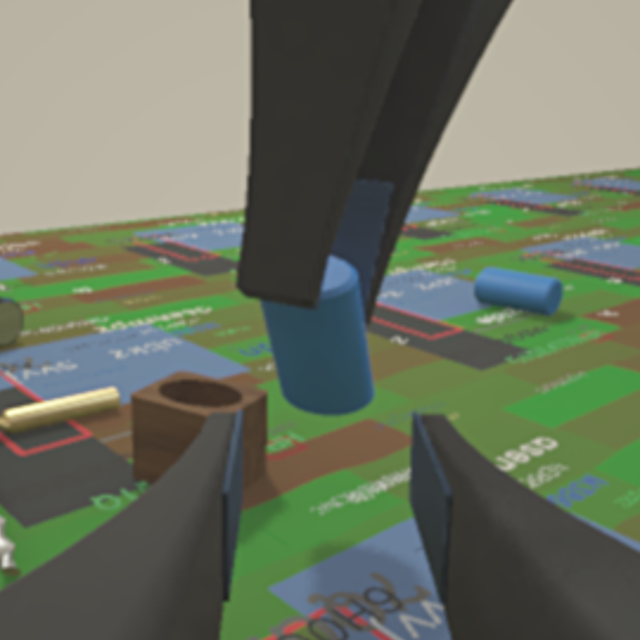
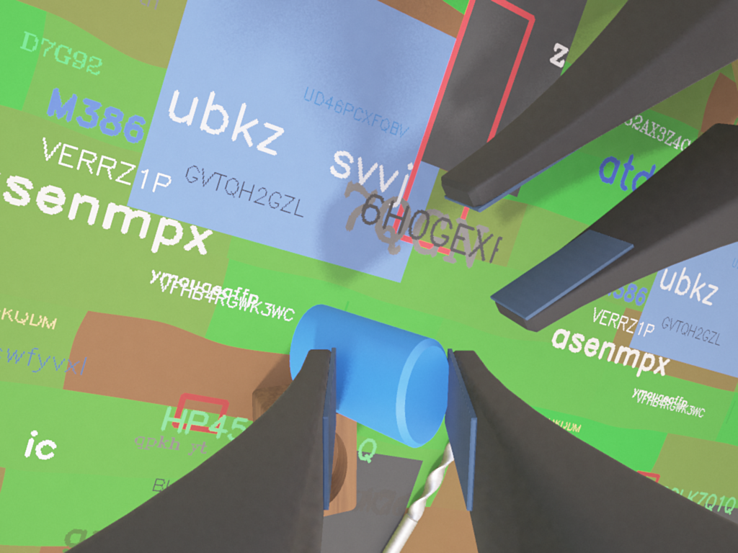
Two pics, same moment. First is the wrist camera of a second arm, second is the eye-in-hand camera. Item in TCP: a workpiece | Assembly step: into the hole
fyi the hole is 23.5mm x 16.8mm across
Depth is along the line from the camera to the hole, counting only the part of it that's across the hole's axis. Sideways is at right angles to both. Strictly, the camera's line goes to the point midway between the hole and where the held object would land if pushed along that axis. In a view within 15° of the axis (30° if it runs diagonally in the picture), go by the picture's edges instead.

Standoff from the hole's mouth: 6.5 mm
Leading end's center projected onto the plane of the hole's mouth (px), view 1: (326, 419)
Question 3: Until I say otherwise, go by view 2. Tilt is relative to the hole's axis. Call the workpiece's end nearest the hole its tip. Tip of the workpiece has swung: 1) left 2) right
1
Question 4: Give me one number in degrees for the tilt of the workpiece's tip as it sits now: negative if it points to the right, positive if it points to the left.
+19°
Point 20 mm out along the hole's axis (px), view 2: (344, 510)
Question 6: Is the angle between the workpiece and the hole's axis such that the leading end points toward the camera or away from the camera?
Toward
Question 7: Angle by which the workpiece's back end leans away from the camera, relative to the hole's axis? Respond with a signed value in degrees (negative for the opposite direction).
13
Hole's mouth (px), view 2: (316, 468)
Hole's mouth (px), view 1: (200, 392)
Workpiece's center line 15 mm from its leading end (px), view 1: (318, 344)
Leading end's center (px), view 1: (327, 393)
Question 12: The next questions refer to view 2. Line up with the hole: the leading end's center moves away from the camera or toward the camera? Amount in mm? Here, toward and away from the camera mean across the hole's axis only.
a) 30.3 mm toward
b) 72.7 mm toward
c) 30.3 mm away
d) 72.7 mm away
c
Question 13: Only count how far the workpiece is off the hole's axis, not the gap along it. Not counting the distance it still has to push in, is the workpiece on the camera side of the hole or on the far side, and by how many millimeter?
On the camera side, 30.3 mm.
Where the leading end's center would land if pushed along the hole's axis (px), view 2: (305, 342)
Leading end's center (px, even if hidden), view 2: (314, 351)
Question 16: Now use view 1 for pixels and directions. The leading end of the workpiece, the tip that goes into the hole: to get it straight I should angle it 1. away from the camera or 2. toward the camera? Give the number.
2
